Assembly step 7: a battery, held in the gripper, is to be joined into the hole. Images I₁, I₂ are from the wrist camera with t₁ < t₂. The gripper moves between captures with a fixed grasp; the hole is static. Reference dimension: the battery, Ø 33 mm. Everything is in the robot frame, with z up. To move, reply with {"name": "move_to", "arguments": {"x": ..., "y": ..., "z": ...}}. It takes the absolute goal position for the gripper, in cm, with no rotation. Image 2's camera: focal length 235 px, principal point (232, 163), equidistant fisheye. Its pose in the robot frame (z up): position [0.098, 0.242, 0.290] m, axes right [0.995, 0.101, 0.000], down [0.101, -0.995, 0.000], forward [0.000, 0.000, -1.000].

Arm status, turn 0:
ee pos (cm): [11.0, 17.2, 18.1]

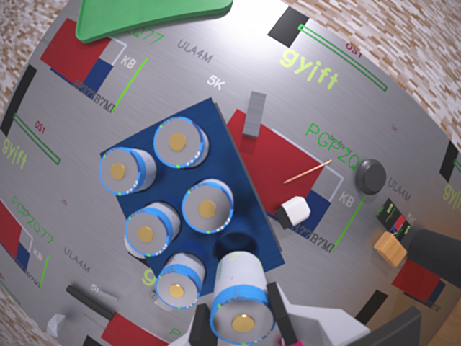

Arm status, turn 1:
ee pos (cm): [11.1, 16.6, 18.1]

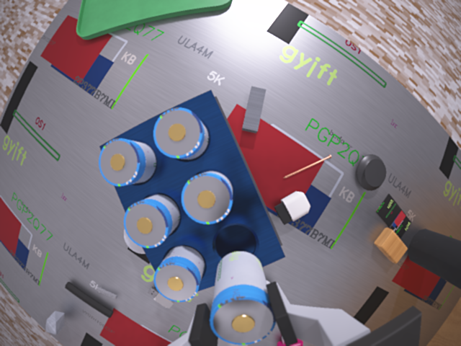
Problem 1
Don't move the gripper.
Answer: {"name": "move_to", "arguments": {"x": 11.1, "y": 16.6, "z": 18.1}}
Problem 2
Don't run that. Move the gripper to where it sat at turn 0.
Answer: {"name": "move_to", "arguments": {"x": 11.0, "y": 17.2, "z": 18.1}}
